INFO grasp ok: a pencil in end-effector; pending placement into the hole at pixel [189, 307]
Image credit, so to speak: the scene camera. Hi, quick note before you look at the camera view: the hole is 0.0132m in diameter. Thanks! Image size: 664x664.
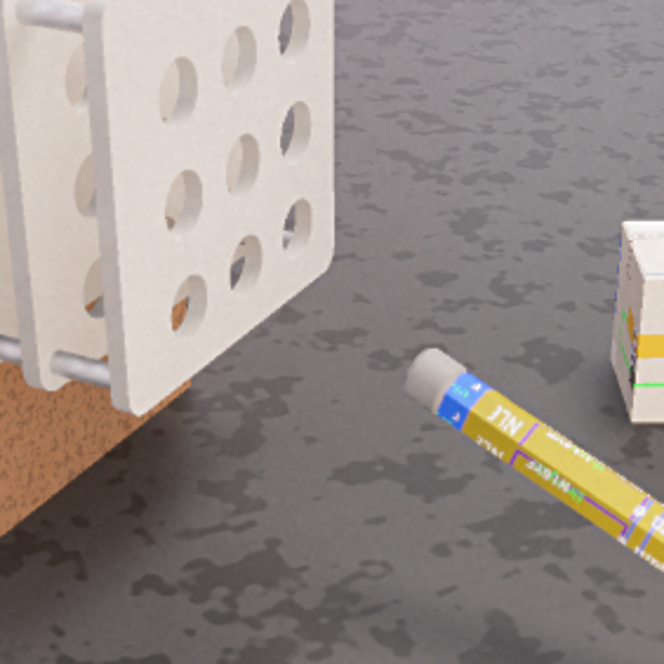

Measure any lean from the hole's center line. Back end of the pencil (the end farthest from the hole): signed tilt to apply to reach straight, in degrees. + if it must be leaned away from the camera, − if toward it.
-4°

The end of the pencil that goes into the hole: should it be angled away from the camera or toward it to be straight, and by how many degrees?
Away from the camera, 4°

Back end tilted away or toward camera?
away

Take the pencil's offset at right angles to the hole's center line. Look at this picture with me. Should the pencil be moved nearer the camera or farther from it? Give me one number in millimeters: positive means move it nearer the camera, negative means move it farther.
+17.6 mm

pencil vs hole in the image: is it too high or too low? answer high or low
low

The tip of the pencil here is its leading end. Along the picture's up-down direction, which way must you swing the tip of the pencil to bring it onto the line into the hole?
Downward

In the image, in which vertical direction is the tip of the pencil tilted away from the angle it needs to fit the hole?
Up

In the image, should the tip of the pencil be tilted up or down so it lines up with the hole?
down
